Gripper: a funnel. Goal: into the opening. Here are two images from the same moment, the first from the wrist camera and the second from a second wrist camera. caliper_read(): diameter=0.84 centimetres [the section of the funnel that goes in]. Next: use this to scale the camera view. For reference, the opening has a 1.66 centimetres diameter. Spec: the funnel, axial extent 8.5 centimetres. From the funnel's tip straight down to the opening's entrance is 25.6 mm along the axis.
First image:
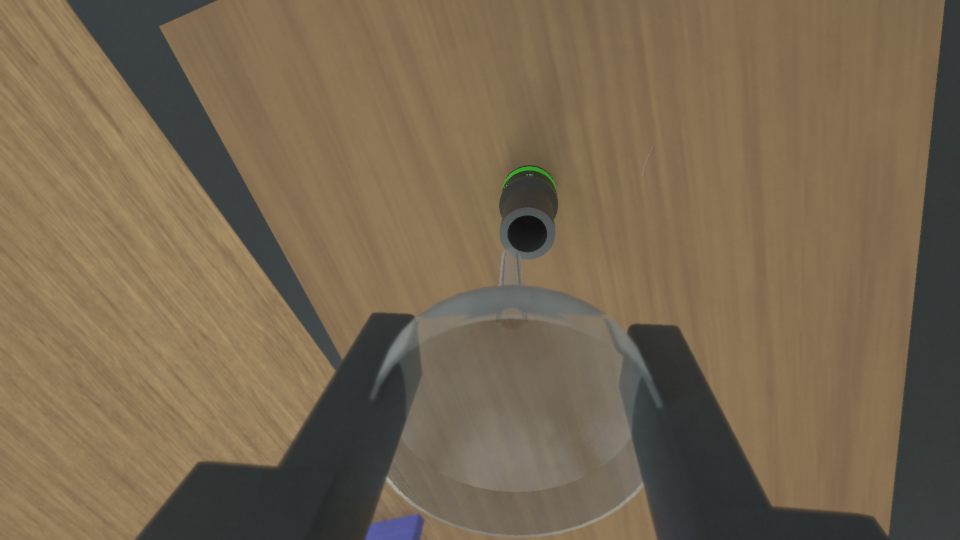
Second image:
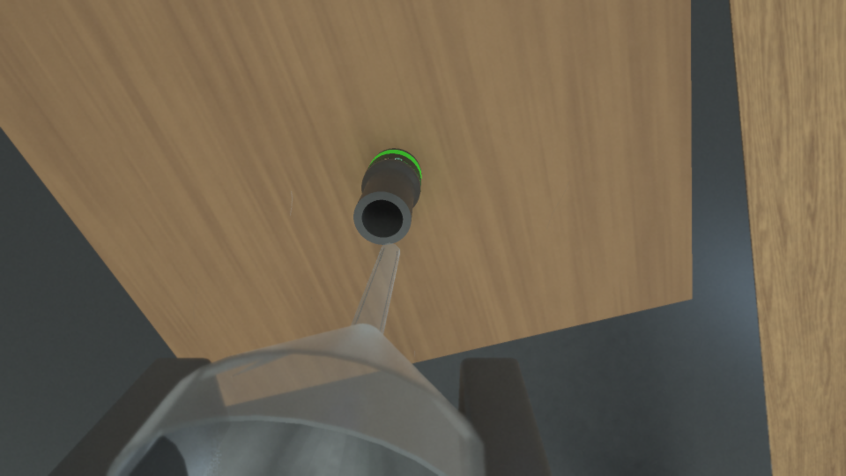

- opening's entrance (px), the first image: [527, 234]
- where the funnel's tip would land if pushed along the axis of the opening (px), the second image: [396, 221]
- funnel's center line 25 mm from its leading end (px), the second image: [377, 294]
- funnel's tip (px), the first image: [510, 256]
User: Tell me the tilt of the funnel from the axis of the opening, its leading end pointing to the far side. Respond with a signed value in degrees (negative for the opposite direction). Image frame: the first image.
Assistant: 1
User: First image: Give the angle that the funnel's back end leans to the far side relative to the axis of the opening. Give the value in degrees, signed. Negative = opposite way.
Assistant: -1
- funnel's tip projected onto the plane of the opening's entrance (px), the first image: [513, 231]
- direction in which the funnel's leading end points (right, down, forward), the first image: [0.05, -0.41, 0.91]
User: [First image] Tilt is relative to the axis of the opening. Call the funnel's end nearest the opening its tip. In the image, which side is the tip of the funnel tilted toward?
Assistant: Left
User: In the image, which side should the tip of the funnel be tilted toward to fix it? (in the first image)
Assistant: Right
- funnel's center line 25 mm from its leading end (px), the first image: [511, 288]
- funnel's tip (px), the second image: [390, 251]
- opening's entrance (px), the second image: [382, 219]
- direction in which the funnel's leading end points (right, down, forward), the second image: [0.05, -0.44, 0.89]
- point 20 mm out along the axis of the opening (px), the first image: [526, 253]
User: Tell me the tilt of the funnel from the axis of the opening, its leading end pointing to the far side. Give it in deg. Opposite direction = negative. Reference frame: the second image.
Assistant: -2
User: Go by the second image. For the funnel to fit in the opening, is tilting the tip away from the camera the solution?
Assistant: Yes
